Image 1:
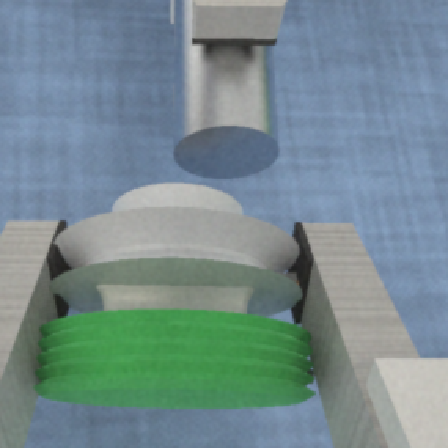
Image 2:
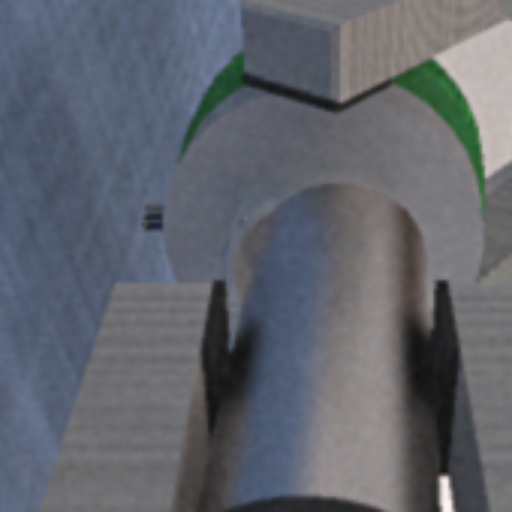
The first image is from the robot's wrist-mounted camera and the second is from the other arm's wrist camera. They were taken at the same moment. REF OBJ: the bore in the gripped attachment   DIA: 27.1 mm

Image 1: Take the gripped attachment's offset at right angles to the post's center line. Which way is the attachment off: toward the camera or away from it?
Away from the camera, 4.0 mm.
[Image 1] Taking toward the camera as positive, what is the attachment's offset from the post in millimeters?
-4.0 mm
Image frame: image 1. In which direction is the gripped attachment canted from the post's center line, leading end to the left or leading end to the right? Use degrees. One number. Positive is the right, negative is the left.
1
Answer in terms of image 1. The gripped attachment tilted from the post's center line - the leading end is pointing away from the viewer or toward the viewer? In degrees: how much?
2° away
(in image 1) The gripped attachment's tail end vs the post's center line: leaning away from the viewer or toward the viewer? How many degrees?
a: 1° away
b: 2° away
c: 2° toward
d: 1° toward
c
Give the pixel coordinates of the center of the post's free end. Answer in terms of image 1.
[225, 155]
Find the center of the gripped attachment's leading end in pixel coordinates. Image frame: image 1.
[177, 213]
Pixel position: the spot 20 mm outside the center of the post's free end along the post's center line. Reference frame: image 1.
[227, 233]
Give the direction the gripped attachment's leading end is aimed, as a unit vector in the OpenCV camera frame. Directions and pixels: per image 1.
[0.02, -0.94, 0.34]
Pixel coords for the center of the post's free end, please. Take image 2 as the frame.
[340, 261]
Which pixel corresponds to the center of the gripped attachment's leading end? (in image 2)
[315, 278]
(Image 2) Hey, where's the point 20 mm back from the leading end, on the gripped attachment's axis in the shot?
[325, 220]
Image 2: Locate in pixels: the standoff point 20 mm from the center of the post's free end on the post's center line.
[345, 196]
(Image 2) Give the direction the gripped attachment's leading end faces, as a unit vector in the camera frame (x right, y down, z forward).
[-0.08, 0.58, -0.81]
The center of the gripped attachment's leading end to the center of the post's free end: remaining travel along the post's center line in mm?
13.2 mm
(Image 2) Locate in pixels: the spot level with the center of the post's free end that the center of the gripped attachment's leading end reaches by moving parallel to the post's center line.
[309, 324]
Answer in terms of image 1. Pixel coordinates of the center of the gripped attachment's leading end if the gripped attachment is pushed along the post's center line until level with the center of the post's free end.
[178, 164]
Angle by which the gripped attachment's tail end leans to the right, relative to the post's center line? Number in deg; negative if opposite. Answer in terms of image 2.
2
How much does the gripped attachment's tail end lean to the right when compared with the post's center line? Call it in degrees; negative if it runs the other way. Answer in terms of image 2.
2
